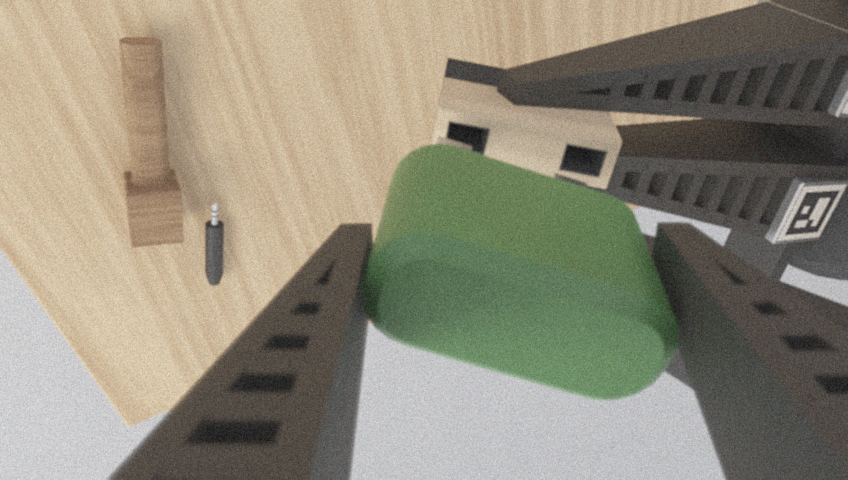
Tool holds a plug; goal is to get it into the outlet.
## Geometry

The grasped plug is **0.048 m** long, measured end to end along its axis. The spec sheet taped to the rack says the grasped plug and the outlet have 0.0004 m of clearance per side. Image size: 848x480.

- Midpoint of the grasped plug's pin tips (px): [509, 167]
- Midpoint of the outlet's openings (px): [524, 149]
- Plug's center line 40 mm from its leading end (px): [518, 293]
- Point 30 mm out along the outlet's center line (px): [534, 229]
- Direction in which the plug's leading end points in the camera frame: [0.07, -0.50, 0.86]
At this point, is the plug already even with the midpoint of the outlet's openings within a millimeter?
No
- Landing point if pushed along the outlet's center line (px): [508, 158]
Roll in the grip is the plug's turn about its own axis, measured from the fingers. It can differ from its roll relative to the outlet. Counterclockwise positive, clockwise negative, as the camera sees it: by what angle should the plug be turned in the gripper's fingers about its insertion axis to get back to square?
18°
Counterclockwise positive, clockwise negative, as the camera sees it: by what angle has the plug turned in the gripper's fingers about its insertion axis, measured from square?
-18°
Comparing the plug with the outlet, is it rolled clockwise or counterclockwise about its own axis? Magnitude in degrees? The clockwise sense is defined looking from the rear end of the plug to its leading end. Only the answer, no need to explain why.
Clockwise, 7°
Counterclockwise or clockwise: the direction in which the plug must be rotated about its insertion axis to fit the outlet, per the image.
counterclockwise
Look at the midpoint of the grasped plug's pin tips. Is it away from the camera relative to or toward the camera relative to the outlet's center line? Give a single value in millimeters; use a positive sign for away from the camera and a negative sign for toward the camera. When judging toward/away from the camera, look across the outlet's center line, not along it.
1.4
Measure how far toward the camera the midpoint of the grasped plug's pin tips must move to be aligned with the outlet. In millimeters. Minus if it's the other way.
1.4
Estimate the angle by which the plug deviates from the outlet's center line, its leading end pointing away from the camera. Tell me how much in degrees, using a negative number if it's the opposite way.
0
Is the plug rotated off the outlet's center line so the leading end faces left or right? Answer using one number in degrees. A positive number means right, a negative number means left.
0
